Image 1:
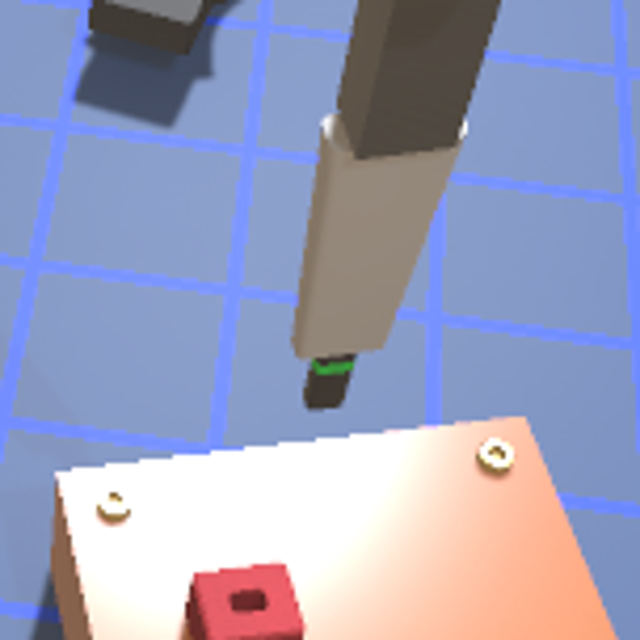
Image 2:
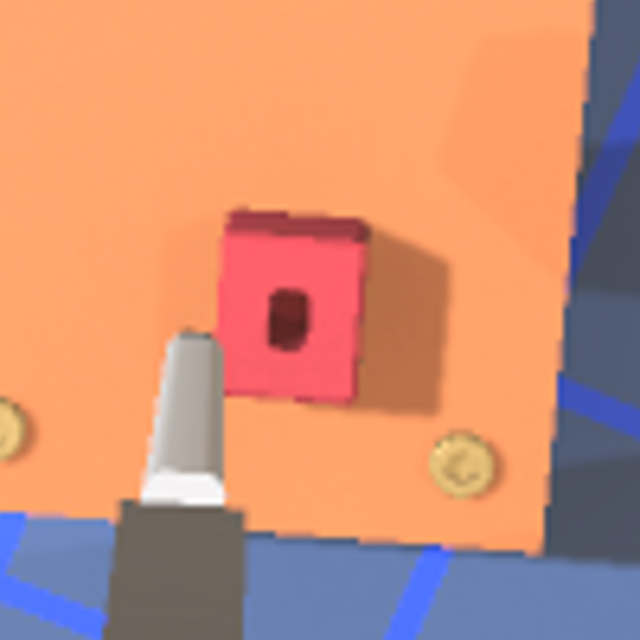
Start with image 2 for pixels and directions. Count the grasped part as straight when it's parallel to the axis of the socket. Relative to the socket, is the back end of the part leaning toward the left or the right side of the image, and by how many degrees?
Toward the right side, 2 degrees
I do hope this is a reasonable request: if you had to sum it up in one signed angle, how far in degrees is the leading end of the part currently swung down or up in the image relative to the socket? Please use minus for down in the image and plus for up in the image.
+3°
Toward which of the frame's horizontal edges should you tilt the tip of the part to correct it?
Toward the bottom edge
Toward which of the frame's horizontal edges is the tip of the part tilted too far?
Toward the top edge
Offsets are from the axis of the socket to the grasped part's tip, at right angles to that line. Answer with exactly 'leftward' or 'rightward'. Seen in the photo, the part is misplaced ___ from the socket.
leftward
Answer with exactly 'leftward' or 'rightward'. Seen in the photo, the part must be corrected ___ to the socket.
rightward
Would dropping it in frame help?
Yes
